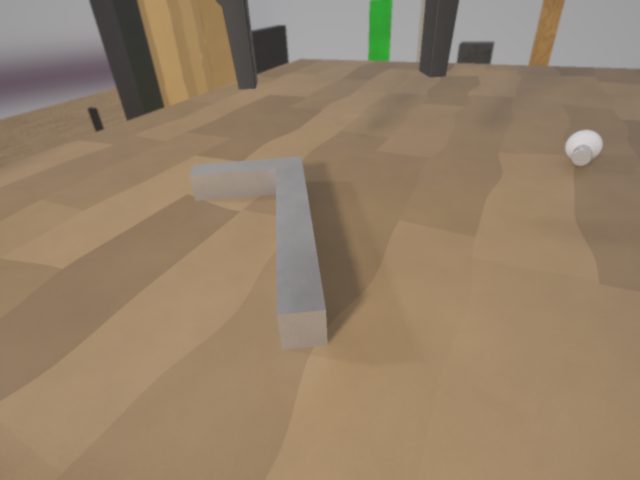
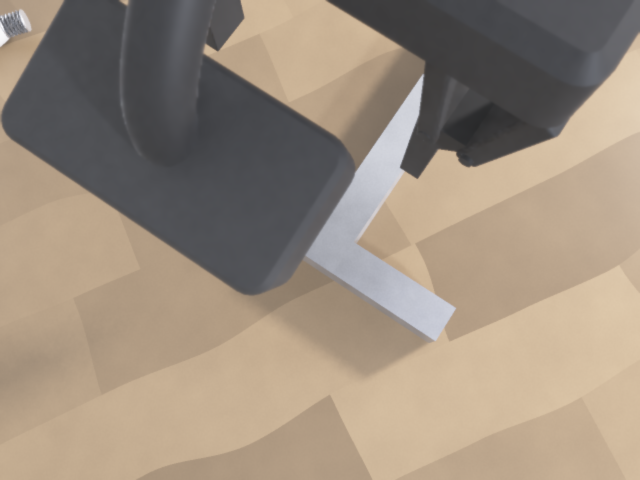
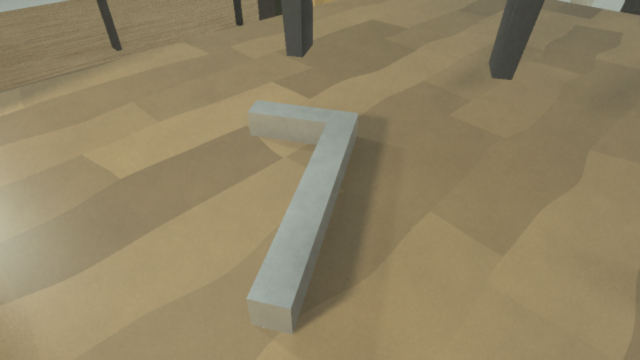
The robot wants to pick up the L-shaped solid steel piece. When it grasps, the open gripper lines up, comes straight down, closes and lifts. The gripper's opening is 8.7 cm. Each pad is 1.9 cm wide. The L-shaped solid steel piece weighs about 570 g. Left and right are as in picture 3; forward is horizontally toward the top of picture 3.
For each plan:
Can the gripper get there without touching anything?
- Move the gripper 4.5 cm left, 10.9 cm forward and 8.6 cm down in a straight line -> No
